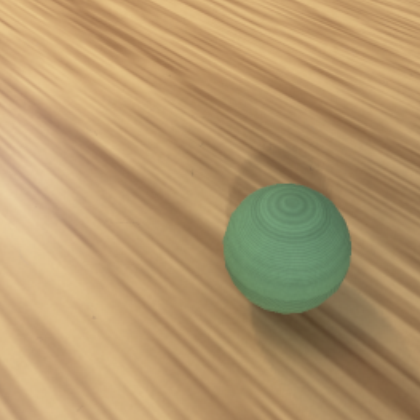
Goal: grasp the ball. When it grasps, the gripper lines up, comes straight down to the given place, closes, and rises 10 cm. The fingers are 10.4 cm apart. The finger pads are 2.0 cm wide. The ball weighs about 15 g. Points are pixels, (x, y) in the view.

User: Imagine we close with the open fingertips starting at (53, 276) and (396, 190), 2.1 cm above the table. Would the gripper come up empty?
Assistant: No
